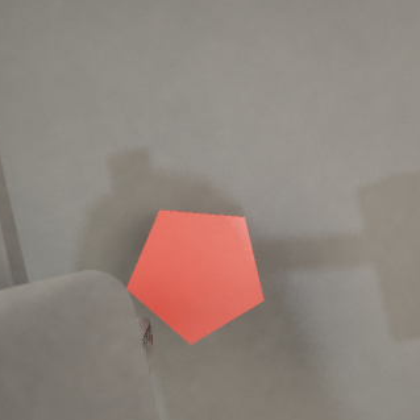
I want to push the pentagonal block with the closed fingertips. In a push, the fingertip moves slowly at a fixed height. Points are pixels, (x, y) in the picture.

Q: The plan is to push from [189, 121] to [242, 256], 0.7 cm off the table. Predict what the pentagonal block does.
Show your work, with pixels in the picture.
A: In the picture, it goes mostly down.
The center of mass is at [198, 264]. Projected to the push's height, it's at [199, 260].
The push's line passes right of the center of mass.
Pushing down, right of the center of mass, turns it clockwise.
Answer: It slides, and turns clockwise by about 50° (seen from above).
